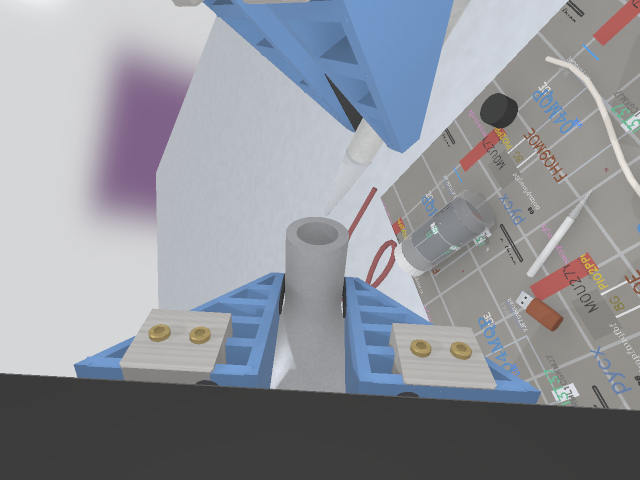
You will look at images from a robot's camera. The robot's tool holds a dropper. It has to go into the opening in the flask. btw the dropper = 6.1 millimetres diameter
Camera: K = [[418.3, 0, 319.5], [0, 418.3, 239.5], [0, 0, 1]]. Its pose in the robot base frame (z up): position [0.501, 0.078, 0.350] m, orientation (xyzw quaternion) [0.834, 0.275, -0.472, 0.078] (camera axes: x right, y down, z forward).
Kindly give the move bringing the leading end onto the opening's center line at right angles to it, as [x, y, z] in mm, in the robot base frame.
[0.3, -0.8, 2.2]

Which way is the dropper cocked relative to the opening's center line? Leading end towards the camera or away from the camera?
Away

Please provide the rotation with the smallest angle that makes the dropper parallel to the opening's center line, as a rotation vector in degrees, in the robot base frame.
[2, -10, 27]

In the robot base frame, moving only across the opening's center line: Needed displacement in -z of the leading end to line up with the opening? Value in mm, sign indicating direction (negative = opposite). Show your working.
Move right ≈ -2.0 mm, along [0.44, 0.33, -0.84]
Move away from the camera ≈ -1.2 mm, along [-0.90, 0.16, -0.41]
z: -2.0 × -0.84 + -1.2 × -0.41 = 2.2 mm
Answer: -2.2

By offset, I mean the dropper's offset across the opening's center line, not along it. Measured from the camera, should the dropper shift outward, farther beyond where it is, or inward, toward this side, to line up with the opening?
Inward

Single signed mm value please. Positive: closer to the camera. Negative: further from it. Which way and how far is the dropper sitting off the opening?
-1.2

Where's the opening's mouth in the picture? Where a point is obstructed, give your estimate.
x=317, y=233

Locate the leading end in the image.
x=326, y=214

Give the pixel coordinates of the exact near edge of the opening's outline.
x=316, y=245

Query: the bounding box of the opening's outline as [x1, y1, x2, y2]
[296, 222, 338, 245]

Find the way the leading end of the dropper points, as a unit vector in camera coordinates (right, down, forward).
[-0.28, 0.47, 0.83]

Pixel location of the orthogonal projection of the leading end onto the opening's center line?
x=318, y=215

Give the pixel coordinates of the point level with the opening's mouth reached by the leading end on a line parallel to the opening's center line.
x=324, y=231

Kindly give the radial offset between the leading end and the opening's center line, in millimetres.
2.3 mm
